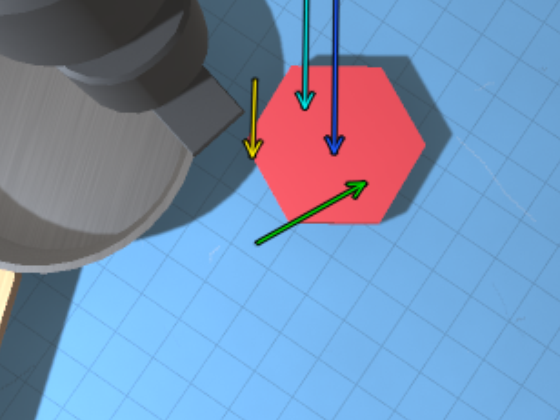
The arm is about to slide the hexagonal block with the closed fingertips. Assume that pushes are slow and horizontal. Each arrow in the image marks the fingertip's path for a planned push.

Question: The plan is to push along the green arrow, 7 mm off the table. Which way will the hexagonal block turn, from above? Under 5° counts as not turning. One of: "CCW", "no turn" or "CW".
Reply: CCW
